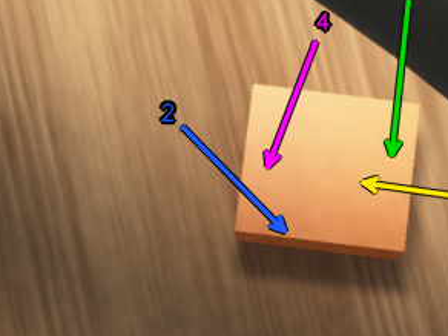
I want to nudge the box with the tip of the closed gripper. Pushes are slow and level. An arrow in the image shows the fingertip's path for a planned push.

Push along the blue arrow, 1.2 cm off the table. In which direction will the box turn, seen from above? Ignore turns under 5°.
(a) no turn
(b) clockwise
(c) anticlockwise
c
